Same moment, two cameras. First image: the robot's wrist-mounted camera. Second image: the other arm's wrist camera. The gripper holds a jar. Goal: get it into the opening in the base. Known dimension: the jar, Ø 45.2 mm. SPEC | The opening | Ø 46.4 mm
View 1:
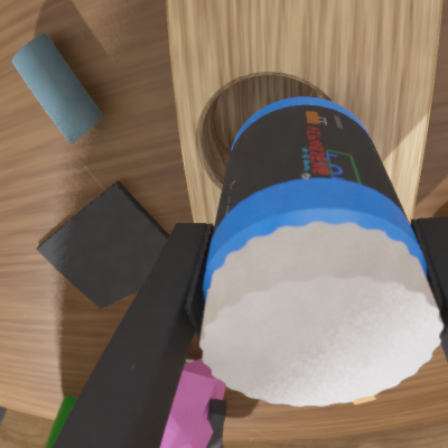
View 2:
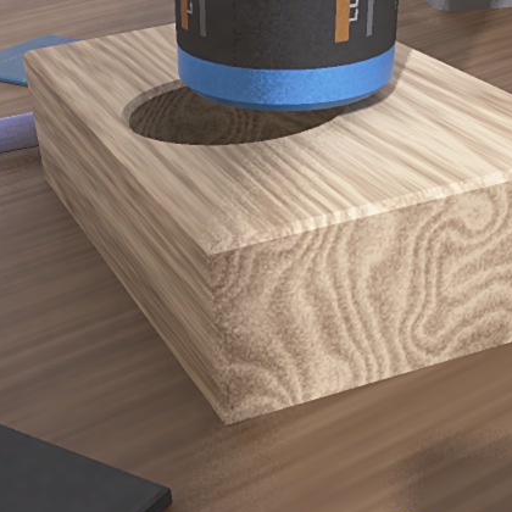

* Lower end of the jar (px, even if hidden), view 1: (302, 162)
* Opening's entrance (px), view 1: (270, 146)
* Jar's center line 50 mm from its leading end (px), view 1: (315, 281)
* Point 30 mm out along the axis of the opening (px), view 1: (260, 198)
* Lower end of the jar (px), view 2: (285, 79)
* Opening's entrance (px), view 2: (235, 103)
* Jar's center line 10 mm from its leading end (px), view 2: (285, 30)
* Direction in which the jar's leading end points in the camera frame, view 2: [0.01, 0.82, 0.58]
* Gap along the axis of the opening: 4.2 mm
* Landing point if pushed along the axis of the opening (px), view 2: (286, 98)
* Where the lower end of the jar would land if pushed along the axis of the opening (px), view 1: (302, 156)

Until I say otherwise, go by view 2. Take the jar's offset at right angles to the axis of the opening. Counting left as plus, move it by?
10.9 mm

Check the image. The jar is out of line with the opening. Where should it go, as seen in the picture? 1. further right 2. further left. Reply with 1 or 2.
2

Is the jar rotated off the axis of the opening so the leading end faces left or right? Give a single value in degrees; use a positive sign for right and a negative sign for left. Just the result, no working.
-3.9

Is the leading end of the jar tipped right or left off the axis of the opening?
Left

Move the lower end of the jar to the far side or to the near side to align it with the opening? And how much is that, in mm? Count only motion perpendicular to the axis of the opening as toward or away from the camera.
Near side, 0.6 mm

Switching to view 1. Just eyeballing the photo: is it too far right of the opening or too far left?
It's too far right.

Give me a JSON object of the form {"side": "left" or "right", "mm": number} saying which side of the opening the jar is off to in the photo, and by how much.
{"side": "right", "mm": 10.6}
